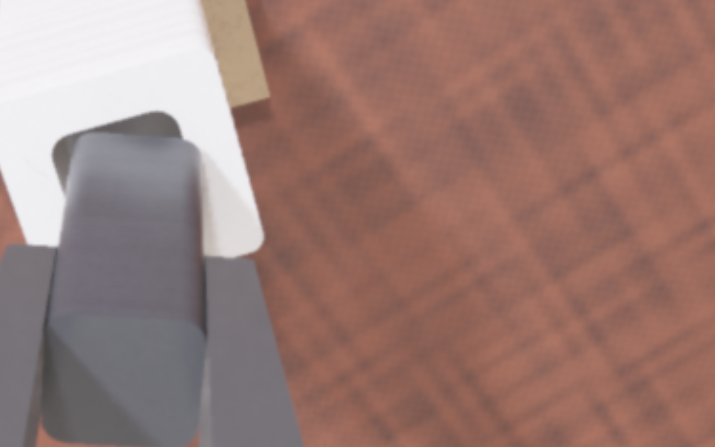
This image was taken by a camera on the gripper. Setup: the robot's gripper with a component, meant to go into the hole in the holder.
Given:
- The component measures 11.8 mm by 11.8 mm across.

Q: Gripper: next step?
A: Tilt the component's rear end 4° right and 2° closer to the camera, pivoting on its tip. Turn it 19° counterclockwise, as seen from its rear end. Move the component 0.1 cm left and 0.1 cm closer to the camera. Then push it straight in.
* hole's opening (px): [127, 180]
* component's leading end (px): [134, 192]

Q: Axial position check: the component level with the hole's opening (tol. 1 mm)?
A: yes
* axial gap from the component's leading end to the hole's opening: 0.1 cm
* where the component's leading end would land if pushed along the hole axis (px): [134, 189]
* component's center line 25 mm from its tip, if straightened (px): [148, 336]
